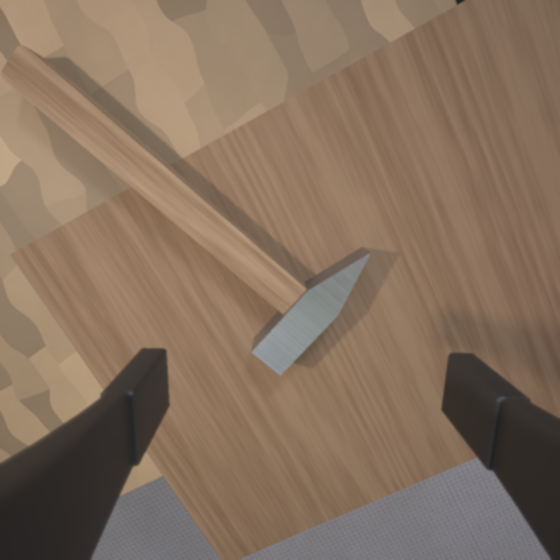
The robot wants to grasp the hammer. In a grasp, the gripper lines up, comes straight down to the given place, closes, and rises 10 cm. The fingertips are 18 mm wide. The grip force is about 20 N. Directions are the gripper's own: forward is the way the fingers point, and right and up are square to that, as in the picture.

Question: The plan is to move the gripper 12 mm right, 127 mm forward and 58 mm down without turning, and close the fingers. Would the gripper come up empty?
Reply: Yes

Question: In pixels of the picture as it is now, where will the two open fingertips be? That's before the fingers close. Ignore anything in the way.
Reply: [244, 366] and [368, 368]

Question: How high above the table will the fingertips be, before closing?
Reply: 16 mm

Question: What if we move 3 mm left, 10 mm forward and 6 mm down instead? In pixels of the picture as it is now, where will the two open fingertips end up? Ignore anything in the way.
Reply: [168, 379] and [418, 383]

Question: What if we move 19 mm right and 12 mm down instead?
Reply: [230, 412] and [498, 416]

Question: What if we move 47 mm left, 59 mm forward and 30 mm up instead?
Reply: [100, 252] and [291, 255]

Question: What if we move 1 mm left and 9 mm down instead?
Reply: [166, 402] and [437, 406]

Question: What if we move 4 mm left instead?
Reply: [156, 378] and [431, 382]

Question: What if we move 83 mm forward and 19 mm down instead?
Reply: [215, 336] and [372, 339]

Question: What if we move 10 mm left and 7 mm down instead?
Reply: [139, 398] and [410, 402]

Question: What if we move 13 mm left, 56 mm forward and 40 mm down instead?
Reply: [179, 397] and [356, 400]
